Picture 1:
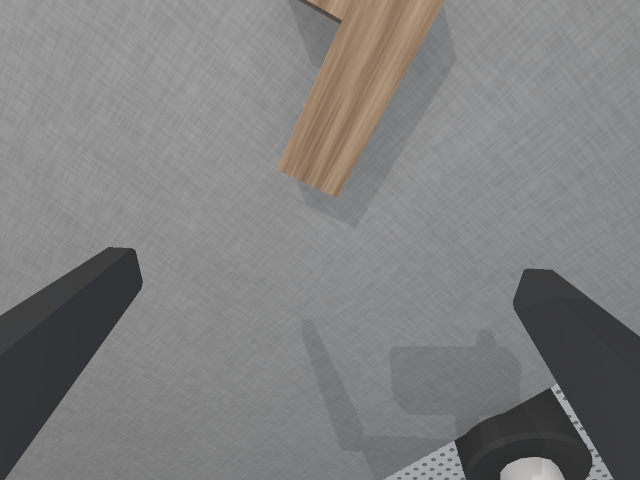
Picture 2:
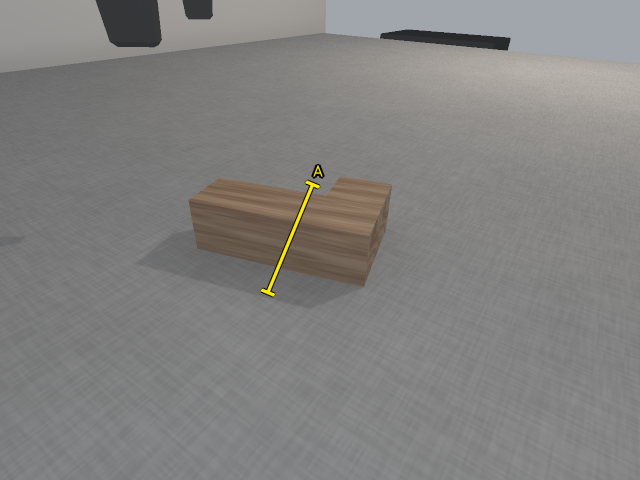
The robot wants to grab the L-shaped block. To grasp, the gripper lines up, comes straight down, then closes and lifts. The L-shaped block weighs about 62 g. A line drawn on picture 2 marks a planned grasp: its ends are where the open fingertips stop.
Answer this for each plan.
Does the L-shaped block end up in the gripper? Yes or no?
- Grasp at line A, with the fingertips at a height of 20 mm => Yes
